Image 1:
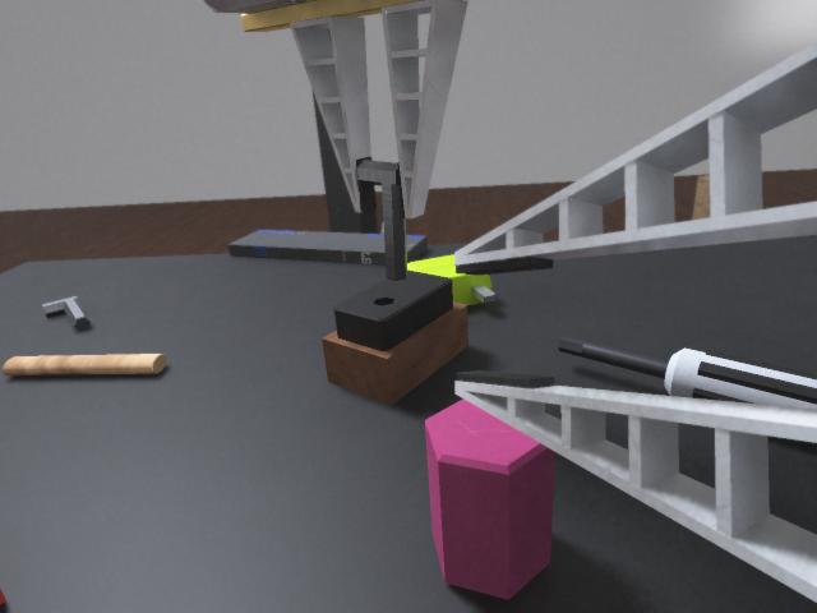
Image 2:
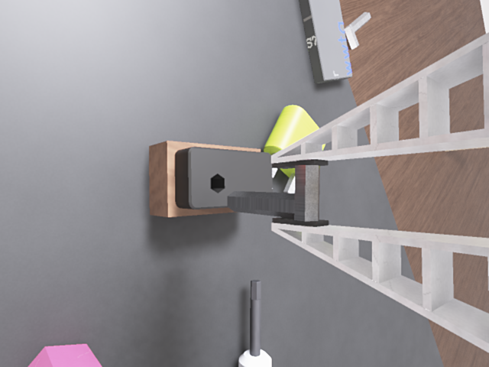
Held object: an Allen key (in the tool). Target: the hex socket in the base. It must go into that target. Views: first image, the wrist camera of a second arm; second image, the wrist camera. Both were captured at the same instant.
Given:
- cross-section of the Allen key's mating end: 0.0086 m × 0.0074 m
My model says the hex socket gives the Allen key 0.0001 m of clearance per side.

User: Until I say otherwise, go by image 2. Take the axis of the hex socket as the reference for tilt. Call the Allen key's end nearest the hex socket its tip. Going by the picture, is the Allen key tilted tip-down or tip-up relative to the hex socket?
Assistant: tip-up
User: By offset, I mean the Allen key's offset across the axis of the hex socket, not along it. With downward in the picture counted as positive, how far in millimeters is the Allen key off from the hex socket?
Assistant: +7.7 mm
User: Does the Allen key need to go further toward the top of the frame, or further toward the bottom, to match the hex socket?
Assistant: Further toward the top
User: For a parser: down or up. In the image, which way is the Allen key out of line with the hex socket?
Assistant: down
